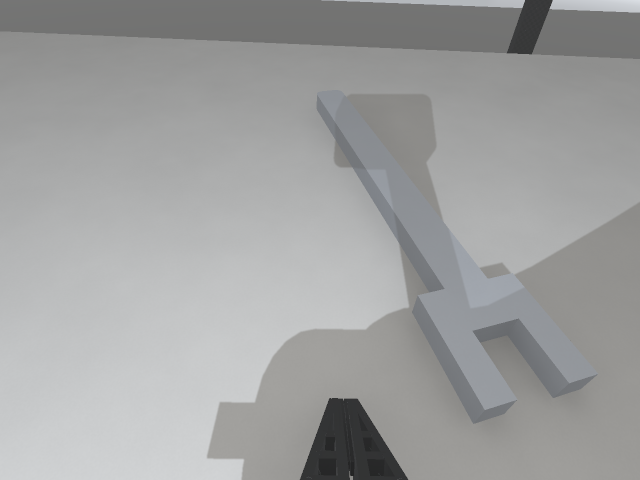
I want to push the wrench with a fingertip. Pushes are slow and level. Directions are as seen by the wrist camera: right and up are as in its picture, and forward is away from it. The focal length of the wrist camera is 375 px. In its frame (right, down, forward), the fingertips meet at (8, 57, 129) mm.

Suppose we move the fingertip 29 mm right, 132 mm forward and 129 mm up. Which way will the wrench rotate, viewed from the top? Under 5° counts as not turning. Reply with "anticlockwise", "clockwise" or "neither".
clockwise

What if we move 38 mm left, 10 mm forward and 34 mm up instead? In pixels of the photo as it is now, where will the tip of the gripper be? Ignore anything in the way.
(240, 300)
